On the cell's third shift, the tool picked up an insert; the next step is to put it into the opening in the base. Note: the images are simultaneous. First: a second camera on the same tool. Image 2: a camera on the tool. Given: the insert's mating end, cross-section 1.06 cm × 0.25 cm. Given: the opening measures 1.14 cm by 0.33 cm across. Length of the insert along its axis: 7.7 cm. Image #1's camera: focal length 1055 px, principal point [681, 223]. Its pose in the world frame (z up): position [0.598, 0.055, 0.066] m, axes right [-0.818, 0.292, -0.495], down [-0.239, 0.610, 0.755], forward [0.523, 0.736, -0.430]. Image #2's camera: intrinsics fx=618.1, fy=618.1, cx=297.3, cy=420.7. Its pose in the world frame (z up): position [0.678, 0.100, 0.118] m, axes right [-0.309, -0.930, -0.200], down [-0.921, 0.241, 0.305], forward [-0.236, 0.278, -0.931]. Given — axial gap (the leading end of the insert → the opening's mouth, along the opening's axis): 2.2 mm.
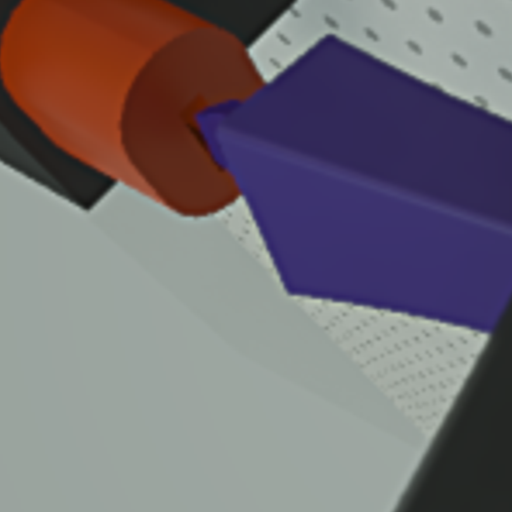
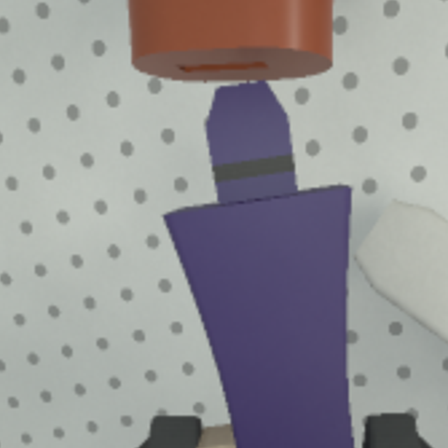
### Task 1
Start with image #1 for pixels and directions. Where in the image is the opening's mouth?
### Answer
[211, 134]

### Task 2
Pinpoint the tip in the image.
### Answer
[210, 134]

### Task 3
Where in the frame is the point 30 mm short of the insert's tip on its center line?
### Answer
[443, 211]

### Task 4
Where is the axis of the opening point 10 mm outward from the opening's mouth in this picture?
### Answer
[280, 170]

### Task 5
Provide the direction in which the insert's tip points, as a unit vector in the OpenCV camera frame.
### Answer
[-0.90, -0.28, 0.32]

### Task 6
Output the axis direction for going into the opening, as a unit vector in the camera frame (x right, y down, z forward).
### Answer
[-0.87, -0.42, 0.26]

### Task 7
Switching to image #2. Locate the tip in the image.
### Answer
[241, 84]

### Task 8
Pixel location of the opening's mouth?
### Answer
[222, 67]

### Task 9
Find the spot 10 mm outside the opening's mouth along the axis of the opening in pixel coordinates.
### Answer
[225, 153]

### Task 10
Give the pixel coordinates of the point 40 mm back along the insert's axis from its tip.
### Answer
[287, 384]

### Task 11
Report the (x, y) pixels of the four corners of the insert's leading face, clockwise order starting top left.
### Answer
[216, 87], [265, 79], [265, 81], [217, 88]

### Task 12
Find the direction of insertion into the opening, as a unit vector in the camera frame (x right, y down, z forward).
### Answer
[0.00, -0.95, -0.31]

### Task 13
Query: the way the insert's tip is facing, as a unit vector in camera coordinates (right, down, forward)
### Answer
[-0.14, -0.92, -0.38]

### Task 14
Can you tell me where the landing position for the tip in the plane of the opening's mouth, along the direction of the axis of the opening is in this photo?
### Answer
[240, 64]

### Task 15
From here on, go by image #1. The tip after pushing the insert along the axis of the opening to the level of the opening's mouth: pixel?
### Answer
[195, 126]

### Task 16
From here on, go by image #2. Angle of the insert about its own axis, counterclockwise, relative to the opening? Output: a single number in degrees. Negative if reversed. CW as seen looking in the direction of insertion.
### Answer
-13

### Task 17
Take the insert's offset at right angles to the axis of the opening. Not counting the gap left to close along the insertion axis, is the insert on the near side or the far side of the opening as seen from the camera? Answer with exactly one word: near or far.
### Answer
near

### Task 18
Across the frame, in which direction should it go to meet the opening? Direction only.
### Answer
left

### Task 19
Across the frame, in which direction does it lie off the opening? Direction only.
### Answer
right

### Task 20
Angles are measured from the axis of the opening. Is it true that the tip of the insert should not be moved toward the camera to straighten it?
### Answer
Yes

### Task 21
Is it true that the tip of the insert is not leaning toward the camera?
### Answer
No

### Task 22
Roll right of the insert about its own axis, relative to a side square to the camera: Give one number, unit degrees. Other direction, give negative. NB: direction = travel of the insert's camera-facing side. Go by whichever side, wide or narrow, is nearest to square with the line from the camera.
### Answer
-2

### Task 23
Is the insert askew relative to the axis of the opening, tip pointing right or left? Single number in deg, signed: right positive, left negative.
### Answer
-8

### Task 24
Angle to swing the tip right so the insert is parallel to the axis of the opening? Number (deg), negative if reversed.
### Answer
8

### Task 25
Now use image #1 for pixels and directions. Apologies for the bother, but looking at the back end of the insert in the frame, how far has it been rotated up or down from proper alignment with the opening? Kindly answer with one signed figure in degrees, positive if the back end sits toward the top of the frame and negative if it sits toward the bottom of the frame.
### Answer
+8°
